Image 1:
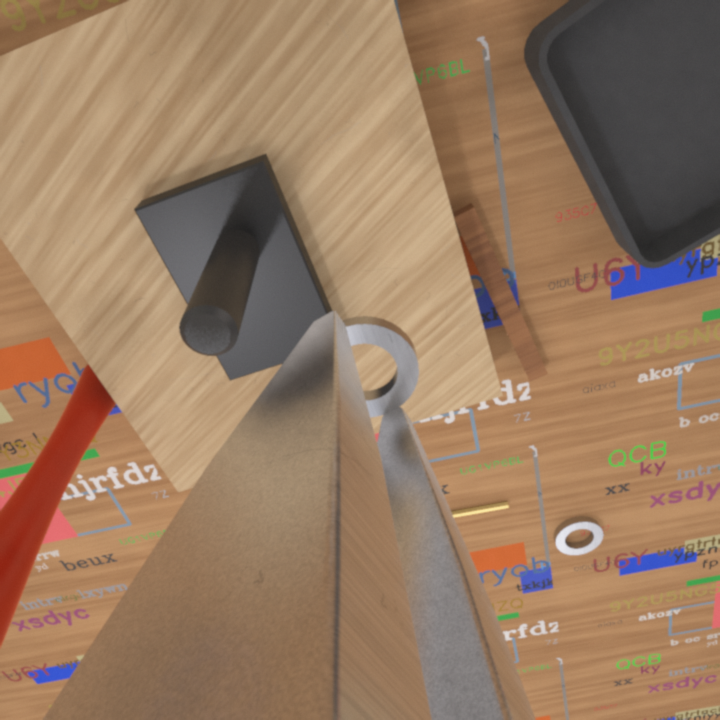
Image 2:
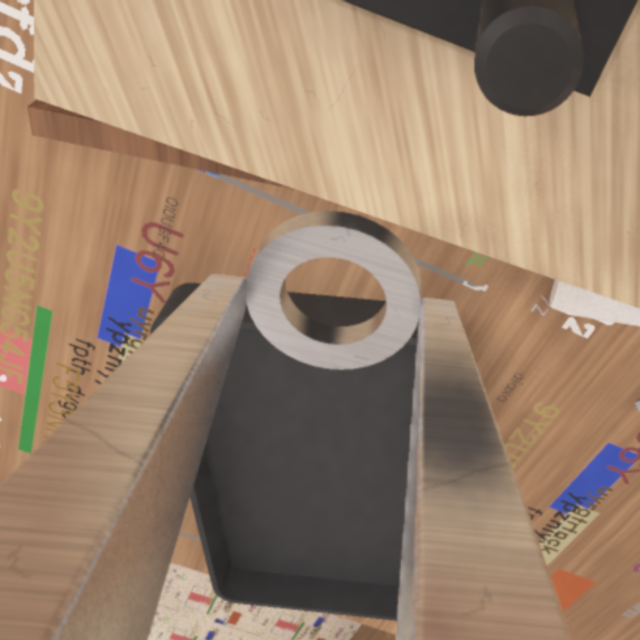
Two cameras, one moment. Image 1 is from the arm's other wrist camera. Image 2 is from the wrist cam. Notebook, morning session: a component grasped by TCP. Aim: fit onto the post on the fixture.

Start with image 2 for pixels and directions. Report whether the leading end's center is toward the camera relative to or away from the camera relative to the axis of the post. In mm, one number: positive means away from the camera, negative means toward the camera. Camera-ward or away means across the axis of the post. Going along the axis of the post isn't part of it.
+33

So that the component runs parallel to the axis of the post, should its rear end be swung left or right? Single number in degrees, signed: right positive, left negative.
-4

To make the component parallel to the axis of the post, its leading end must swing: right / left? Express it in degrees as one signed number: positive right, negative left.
+4

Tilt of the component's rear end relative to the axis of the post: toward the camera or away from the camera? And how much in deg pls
2° toward

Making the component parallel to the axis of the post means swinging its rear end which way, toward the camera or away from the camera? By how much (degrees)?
2° away
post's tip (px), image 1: (207,334)
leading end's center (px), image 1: (364,363)
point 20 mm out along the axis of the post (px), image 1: (192,378)
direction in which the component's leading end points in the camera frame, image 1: [0.02, -0.49, 0.87]
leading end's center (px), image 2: (337,285)
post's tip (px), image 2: (528,68)
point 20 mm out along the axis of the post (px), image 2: (530,130)
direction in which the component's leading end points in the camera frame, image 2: [0.02, -0.63, 0.78]
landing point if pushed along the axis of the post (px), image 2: (350,245)
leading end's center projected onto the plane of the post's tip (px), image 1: (362,340)
